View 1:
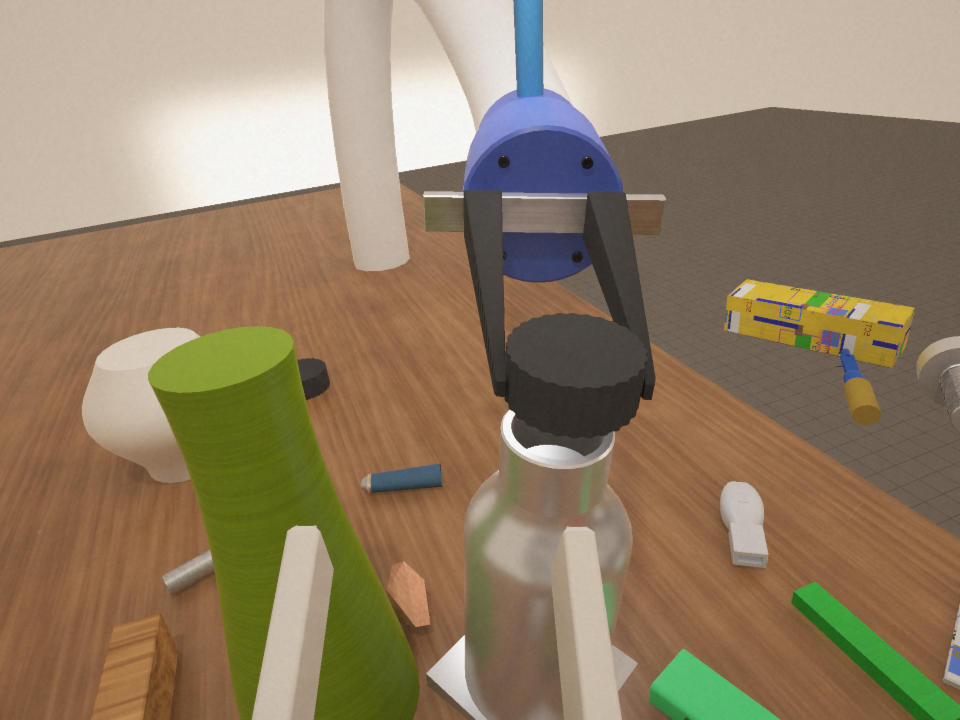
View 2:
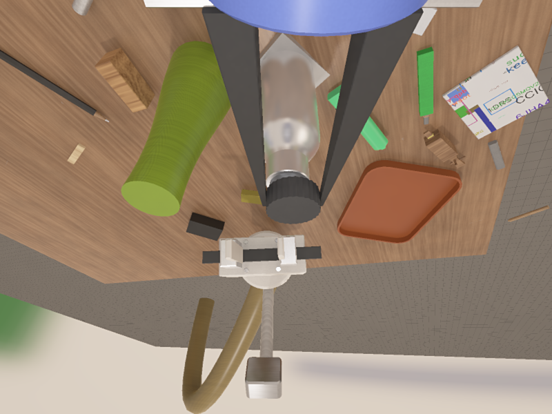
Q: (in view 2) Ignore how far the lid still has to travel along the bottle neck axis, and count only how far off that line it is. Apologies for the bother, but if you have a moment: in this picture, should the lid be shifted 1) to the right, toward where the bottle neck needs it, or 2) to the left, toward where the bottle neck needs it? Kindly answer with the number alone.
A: 2
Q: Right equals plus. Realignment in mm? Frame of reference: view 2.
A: -3.2 mm
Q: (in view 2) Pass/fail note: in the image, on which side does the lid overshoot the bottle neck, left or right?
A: Right
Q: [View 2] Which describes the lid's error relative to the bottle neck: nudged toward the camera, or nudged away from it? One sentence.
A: It's nudged toward the camera.
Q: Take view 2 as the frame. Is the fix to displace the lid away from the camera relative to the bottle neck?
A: Yes
